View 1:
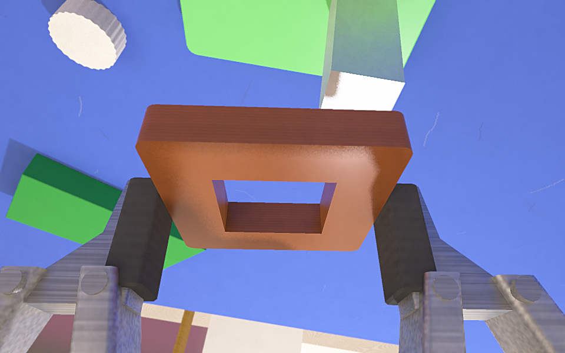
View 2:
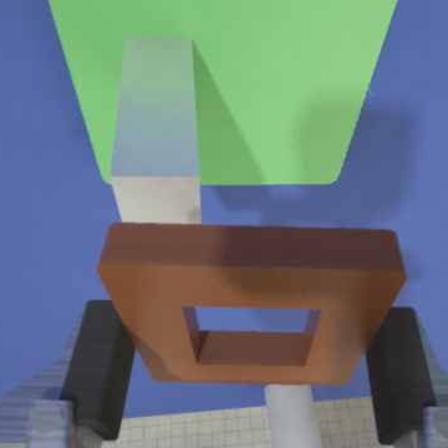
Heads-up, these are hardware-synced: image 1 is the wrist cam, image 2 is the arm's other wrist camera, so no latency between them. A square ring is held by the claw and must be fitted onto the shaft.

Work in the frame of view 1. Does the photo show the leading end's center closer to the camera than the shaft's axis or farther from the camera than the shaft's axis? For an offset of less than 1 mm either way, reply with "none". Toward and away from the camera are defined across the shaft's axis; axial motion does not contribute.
closer

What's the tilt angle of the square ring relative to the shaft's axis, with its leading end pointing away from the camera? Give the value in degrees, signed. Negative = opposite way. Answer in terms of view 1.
-2

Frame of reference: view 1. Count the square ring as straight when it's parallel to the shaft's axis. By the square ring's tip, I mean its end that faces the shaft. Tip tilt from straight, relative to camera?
2° toward the camera.

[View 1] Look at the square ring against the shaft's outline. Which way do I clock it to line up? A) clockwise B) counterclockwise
A

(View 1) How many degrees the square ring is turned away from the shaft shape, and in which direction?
4° counterclockwise

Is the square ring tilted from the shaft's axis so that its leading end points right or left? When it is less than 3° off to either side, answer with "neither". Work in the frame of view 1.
left
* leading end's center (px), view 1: (274, 177)
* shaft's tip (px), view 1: (357, 103)
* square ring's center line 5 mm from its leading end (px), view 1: (274, 196)
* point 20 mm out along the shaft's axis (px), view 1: (356, 159)
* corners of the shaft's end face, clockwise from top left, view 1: (331, 70), (404, 82), (380, 132), (317, 121)
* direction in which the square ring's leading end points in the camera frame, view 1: [0.01, -0.84, 0.55]
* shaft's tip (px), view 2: (160, 208)
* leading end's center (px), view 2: (252, 303)
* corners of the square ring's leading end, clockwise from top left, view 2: (104, 220), (401, 228), (342, 354), (159, 350)
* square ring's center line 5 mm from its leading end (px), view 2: (251, 324)
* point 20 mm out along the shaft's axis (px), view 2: (159, 275)
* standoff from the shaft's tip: 2.90 cm
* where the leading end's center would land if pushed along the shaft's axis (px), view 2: (239, 204)
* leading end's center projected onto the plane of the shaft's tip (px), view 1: (289, 95)
